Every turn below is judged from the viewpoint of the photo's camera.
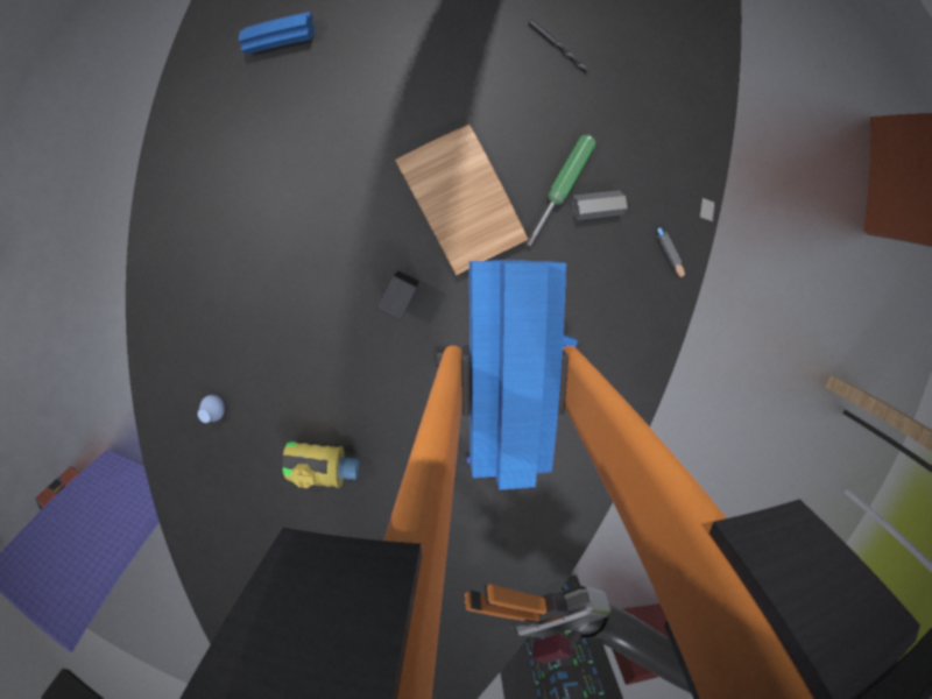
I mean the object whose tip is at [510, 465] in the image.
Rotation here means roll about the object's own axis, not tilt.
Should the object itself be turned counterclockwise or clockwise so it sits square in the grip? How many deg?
Clockwise, 6 degrees
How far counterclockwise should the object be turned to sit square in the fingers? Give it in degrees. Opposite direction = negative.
-6
